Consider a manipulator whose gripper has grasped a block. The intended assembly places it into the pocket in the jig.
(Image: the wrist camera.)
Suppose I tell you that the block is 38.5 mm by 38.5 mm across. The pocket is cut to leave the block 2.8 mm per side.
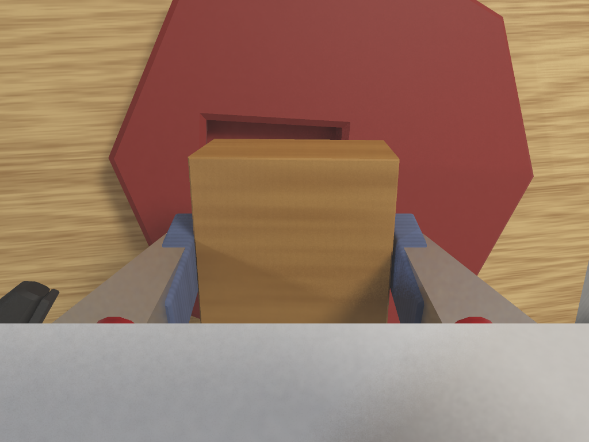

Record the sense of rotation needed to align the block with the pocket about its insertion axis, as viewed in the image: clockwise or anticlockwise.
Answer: clockwise
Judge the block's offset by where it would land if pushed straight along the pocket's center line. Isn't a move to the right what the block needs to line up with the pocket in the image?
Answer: No
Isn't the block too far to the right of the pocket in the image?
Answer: Yes
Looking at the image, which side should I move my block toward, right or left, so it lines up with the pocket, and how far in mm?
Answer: Left, 2 mm
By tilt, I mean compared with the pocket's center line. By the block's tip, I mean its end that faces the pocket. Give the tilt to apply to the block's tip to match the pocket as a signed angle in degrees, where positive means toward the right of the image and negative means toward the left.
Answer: -11°
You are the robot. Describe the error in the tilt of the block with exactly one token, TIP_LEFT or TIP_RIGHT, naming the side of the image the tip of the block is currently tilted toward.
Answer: TIP_RIGHT
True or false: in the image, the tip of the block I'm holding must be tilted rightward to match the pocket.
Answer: False
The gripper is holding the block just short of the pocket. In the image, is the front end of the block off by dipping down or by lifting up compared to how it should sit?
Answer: up
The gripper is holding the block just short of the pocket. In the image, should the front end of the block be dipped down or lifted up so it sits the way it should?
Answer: down
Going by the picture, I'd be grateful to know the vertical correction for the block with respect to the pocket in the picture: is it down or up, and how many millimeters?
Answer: Down, 1 mm
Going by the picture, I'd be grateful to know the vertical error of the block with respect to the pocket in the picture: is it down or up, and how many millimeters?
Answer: Up, 1 mm
